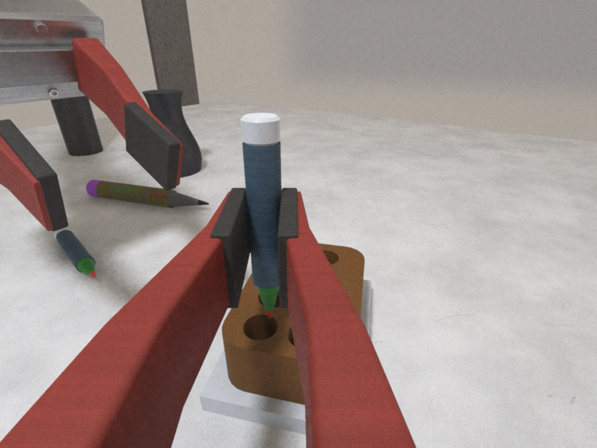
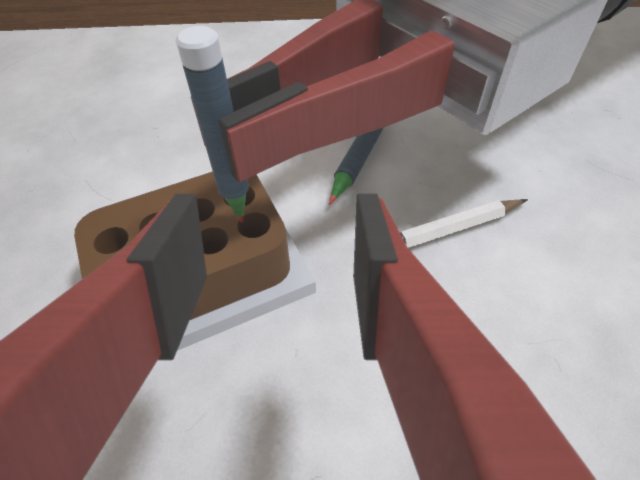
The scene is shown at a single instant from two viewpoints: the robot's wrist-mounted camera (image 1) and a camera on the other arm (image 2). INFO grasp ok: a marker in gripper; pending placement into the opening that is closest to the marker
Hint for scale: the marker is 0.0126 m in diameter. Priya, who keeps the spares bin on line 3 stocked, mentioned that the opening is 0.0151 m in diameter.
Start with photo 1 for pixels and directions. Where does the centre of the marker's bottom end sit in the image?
(269, 317)
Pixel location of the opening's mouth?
(260, 326)
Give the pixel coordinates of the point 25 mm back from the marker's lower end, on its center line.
(267, 271)
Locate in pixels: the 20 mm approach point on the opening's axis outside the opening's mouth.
(257, 290)
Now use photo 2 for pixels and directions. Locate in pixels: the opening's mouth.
(253, 225)
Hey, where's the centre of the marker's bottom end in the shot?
(241, 221)
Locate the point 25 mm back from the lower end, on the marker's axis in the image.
(231, 181)
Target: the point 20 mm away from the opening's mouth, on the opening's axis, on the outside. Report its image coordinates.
(247, 194)
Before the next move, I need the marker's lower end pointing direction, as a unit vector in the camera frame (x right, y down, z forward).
[0.02, 0.61, 0.79]
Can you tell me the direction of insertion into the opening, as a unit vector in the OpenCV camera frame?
[0.02, 0.61, 0.79]
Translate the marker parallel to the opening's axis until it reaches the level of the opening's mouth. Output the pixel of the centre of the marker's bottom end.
(242, 223)
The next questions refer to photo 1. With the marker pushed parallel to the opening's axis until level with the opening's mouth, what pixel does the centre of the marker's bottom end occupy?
(270, 320)
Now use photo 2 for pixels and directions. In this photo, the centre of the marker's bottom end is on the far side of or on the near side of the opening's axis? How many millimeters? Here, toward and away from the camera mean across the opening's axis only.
far side, 2 mm
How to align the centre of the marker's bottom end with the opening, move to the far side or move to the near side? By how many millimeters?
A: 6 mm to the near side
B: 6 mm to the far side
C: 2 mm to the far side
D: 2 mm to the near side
D
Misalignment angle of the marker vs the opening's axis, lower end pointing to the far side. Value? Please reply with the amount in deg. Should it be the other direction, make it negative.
0
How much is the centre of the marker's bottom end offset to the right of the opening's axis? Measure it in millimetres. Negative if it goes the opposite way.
-5
